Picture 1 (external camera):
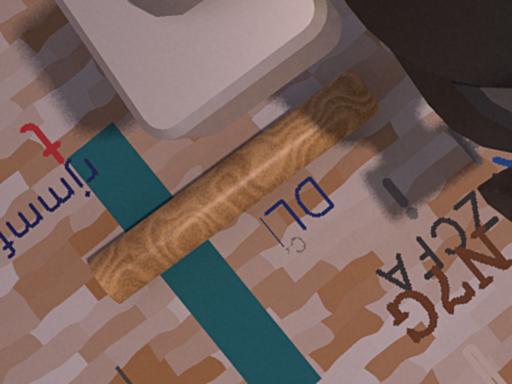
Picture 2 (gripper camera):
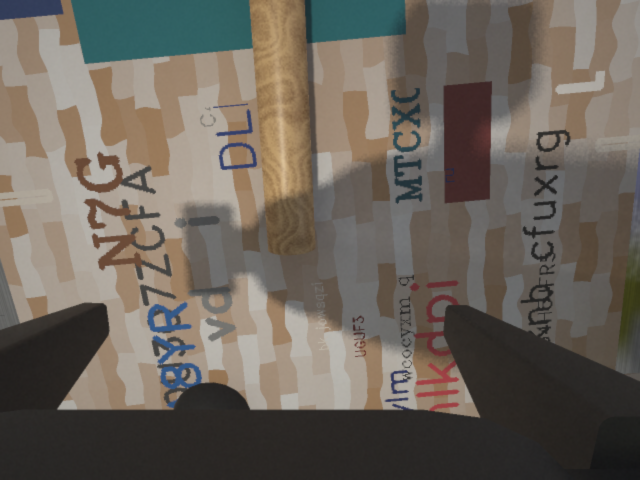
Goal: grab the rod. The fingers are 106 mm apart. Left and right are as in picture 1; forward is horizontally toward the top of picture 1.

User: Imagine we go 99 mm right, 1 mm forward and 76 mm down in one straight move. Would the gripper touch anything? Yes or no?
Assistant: No
